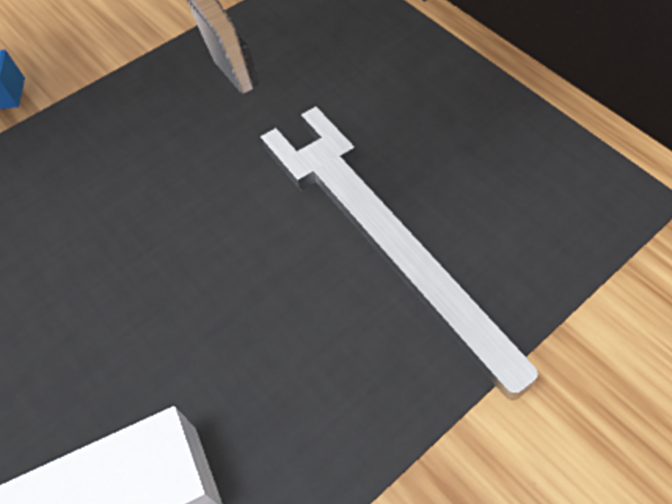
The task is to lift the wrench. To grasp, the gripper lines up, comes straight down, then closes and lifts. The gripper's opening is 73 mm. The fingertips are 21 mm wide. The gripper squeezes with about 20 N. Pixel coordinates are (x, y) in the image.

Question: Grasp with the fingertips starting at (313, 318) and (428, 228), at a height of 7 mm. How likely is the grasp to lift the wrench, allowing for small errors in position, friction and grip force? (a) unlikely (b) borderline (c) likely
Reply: b
